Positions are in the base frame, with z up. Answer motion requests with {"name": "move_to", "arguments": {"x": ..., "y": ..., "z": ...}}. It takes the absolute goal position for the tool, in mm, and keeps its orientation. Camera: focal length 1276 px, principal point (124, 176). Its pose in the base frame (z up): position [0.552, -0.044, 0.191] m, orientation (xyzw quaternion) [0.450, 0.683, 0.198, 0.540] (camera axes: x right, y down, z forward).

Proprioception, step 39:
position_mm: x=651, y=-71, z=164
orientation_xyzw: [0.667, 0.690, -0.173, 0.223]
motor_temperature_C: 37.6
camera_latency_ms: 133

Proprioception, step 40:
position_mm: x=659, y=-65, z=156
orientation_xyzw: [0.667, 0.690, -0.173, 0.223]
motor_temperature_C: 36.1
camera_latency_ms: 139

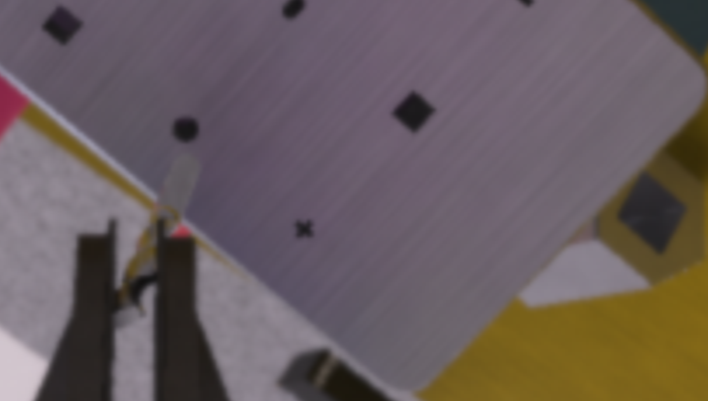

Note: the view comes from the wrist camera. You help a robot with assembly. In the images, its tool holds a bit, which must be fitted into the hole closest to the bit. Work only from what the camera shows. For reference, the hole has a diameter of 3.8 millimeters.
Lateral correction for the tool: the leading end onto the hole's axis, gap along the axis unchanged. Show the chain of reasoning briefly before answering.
Now at x=659, y=-65, z=156
Move by x=1, y=1, z=0
x: 659 + 1 = 660
y: -65 + 1 = -64
z: 156 + 0 = 156
Final answer: {"name": "move_to", "arguments": {"x": 660, "y": -64, "z": 156}}
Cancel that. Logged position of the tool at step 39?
x=651, y=-71, z=164
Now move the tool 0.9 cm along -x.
{"name": "move_to", "arguments": {"x": 650, "y": -65, "z": 156}}
